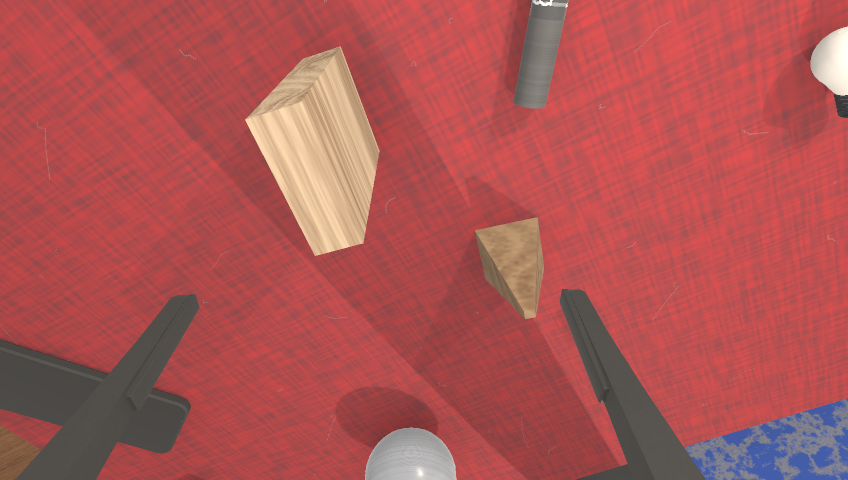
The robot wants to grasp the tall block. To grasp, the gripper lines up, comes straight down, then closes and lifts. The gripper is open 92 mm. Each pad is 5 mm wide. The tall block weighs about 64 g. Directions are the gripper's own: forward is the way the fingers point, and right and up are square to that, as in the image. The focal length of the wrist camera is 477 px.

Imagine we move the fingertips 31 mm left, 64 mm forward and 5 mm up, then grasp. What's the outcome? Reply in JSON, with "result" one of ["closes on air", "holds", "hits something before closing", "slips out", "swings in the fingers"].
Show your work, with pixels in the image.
Open fingertips: (177, 177) and (432, 173)
Their height above the table: 89 mm
Way in: clear.
The fingers overlap it by 5 mm from their tips.
Width at the pads: 21 mm
Once gripped, the pads press on it about 15° from head-on.
Weight: about 64 g
Center of mass: (329, 139), 2 mm horizontally from the middle of where it's gripped
The pads can hold that.
Answer: {"result": "holds"}

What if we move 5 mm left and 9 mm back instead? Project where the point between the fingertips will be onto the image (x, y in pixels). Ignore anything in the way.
(357, 322)

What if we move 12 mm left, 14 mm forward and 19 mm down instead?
(348, 318)
